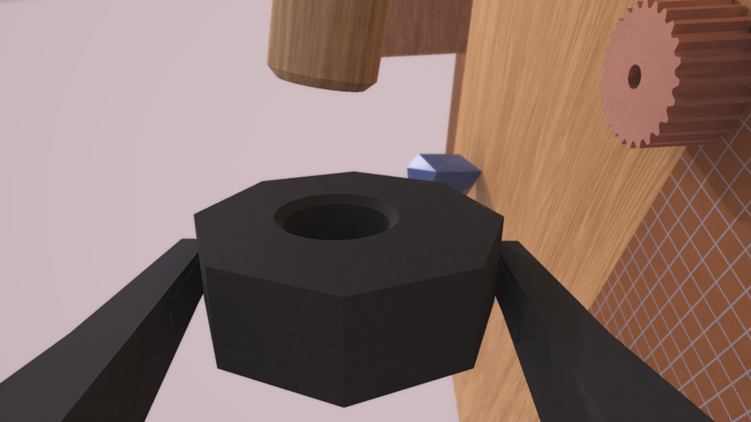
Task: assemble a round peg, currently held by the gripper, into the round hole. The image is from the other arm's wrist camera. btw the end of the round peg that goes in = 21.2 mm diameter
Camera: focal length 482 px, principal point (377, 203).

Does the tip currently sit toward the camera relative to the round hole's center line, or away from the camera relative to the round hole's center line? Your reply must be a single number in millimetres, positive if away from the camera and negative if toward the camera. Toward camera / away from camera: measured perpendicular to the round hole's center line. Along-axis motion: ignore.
-4.9
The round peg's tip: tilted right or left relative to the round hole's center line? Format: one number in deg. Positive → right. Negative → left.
-9
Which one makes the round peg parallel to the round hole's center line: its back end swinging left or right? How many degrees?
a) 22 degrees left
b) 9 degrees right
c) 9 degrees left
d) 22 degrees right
c
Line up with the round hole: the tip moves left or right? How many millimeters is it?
right, 2.8 mm
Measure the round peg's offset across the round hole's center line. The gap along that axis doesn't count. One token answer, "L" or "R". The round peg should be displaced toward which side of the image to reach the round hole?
R
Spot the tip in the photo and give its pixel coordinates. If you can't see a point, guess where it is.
(321, 82)
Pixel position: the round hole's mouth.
(337, 214)
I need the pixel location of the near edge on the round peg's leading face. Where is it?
(320, 88)
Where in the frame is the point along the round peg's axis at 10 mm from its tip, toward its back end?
(328, 28)
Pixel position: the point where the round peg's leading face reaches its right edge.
(364, 89)
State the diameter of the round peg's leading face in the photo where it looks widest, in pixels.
90 px
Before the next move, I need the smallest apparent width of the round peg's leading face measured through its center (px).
11 px
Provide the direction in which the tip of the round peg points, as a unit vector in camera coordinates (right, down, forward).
[-0.17, 0.93, 0.34]
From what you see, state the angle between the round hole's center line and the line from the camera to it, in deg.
68 degrees
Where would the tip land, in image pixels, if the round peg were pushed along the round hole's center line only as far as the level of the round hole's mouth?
(324, 222)
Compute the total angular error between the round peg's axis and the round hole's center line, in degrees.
9 degrees
